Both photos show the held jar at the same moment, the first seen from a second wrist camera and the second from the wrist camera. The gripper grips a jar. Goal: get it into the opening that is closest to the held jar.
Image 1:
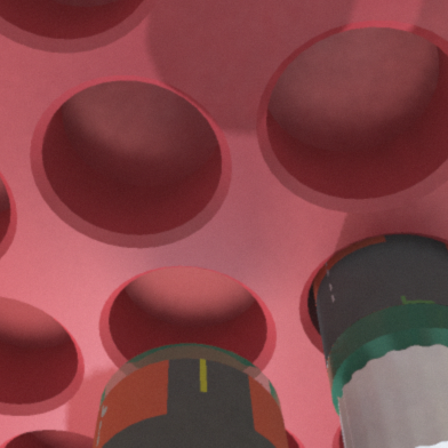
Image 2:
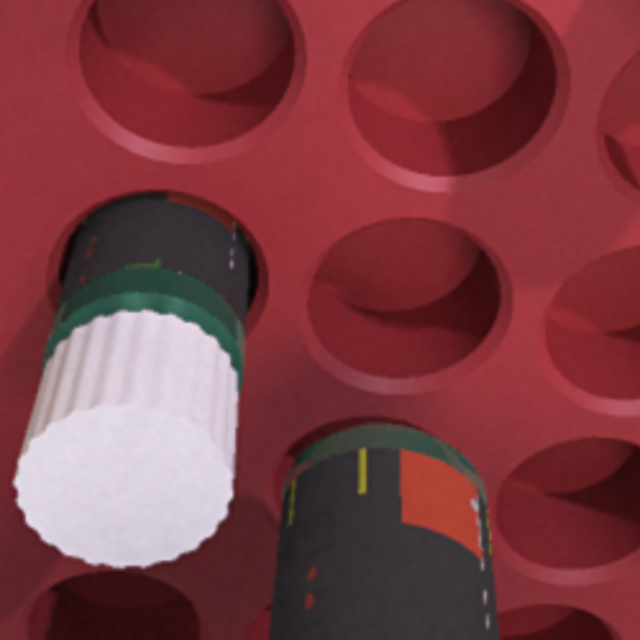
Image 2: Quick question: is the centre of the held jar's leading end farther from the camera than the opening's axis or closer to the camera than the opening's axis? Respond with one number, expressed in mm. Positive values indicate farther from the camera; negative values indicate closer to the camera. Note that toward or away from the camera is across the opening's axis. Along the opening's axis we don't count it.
6.0
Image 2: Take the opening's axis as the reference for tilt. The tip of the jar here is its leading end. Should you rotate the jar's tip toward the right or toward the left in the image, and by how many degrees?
Toward the left, 6.0°
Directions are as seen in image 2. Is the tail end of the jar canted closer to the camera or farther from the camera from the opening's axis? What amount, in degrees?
4.3° farther
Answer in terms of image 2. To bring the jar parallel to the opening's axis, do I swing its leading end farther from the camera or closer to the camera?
Farther
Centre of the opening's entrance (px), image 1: [186, 335]
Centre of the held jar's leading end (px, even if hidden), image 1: [189, 404]
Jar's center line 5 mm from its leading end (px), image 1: [190, 438]
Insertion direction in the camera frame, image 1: [0.10, -0.46, 0.88]
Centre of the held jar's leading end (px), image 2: [383, 480]
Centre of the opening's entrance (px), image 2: [405, 309]
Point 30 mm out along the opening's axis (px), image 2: [442, 531]
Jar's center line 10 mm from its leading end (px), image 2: [383, 574]
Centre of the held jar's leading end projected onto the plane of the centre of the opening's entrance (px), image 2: [369, 353]
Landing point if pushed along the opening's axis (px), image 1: [196, 296]
